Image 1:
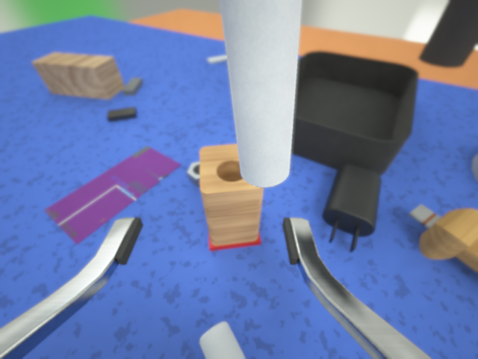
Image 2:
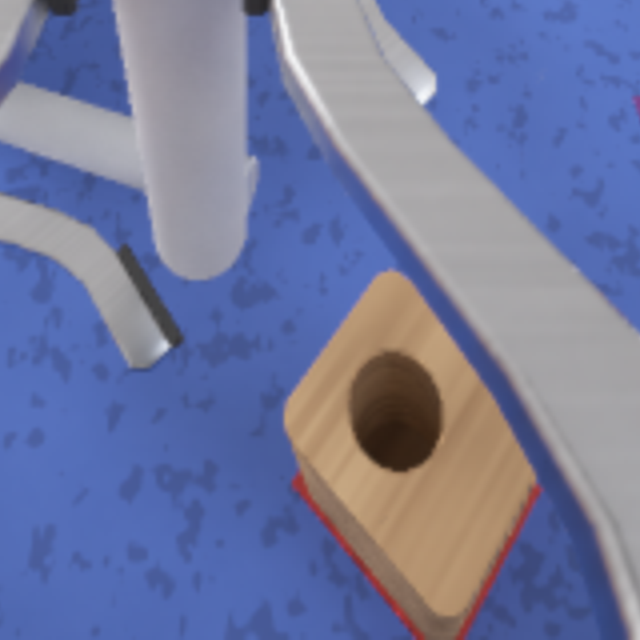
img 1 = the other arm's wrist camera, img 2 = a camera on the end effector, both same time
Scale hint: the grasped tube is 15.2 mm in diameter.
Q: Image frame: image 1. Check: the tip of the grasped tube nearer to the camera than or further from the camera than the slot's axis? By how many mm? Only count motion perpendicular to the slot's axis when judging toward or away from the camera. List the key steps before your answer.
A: Leading end at (264, 172), slot at (231, 169)
Gap along the axis ≈ 30.4 mm
Pushed straight in, it lands at (258, 224)
Its miss has a component of 53.3 px nearer to the camera
Scale that way ≈ 1.65 px/mm
Offset = 53.3 / 1.65 = 32.3 mm
Final answer: nearer, 32.3 mm
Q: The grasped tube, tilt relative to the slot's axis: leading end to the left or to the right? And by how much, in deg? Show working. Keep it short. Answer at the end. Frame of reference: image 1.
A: Leading end at (264, 172)
30 mm back along its center line: (262, 71)
If it were straight, that would be at (275, 73)
The difference has a component of 12.9 px to the left
At about 4.54 px/mm, that's 12.9 / 4.54 = 2.8 mm
Its tail end leans asin(2.8 / 30) = 5° that way, so its leading end points to the right
Final answer: right, 5°
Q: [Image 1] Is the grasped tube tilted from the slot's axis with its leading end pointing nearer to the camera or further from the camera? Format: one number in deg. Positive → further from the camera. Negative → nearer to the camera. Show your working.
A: If it were straight, the grasped tube would be seen about 46° from end-on
It's seen about 49° from end-on
Its tail end leans 49 - 46 = 3° further from the camera, so its leading end points nearer to the camera
Final answer: -3
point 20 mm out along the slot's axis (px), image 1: (230, 138)
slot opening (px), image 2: (395, 408)
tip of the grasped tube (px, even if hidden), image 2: (200, 229)
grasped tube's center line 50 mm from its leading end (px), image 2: (187, 78)
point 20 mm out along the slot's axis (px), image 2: (393, 375)
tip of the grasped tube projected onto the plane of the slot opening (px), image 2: (225, 291)
